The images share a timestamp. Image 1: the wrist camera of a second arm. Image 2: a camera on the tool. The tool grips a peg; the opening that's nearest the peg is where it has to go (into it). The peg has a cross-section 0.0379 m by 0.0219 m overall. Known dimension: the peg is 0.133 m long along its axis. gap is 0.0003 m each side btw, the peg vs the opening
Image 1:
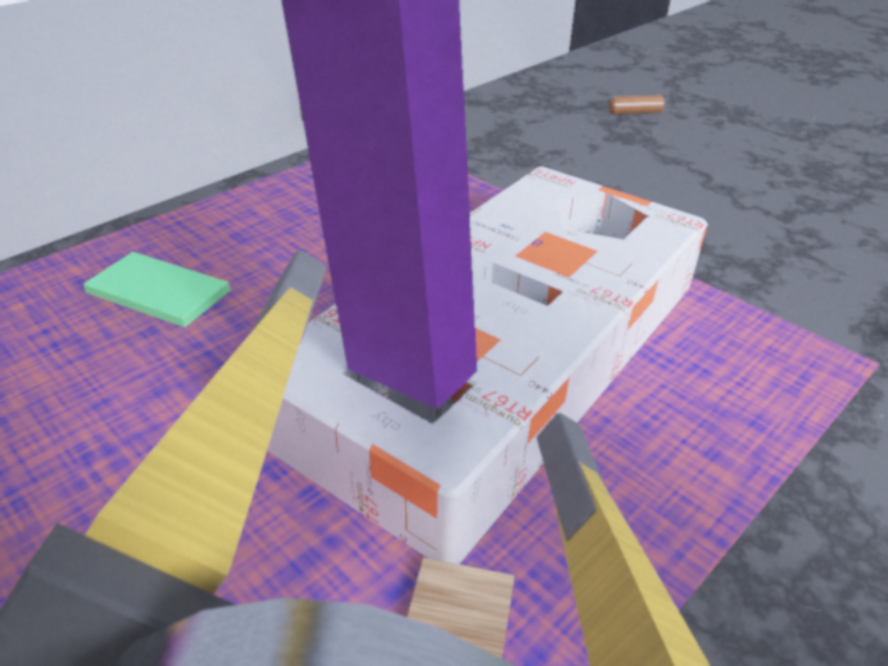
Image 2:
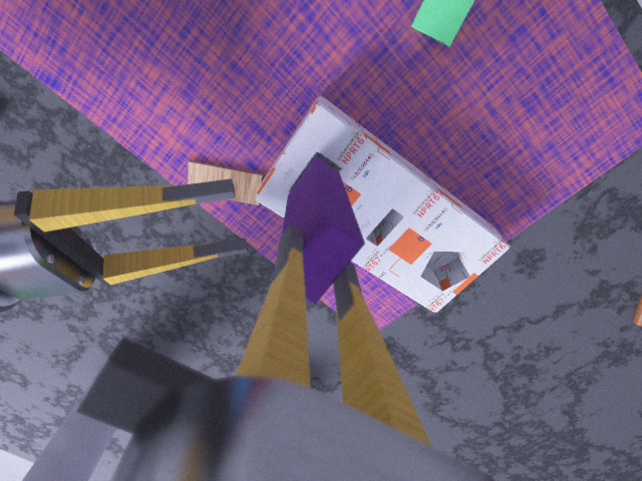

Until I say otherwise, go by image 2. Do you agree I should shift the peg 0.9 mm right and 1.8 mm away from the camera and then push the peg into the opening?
No. That move goes the wrong way. Swing the peg's rear end 3.2° left and 5.4° away from the camera, pivoting on its tip. Move the peg 0.9 mm right and 1.8 mm towards the camera. Then guide it straight in.
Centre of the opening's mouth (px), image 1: [407, 377]
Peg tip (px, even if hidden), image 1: [412, 373]
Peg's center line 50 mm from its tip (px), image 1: [396, 238]
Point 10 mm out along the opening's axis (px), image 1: [406, 354]
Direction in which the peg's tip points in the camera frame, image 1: [0.07, 0.82, 0.57]
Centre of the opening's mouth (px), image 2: [314, 180]
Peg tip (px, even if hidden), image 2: [313, 183]
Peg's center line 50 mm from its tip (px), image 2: [314, 204]
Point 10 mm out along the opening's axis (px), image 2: [314, 185]
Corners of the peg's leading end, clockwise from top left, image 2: [315, 157], [336, 172], [310, 208], [289, 195]
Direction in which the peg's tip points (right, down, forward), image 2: [-0.04, -0.41, 0.91]
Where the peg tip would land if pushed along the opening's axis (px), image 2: [313, 182]
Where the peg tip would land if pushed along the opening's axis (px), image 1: [412, 379]
